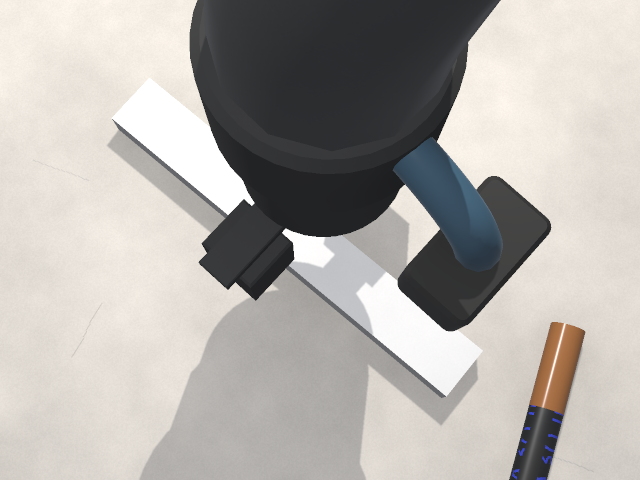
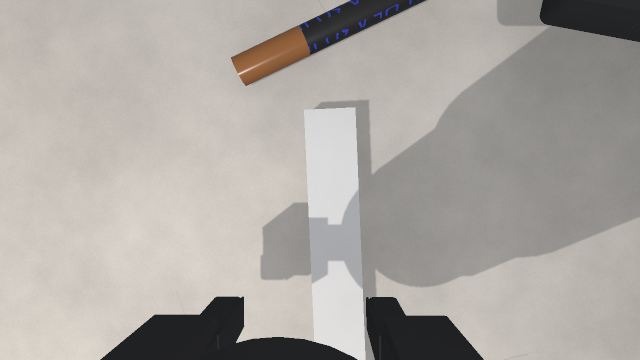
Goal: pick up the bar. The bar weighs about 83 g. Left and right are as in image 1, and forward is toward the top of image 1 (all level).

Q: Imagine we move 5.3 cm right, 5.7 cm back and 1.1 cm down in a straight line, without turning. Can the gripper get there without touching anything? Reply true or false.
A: true
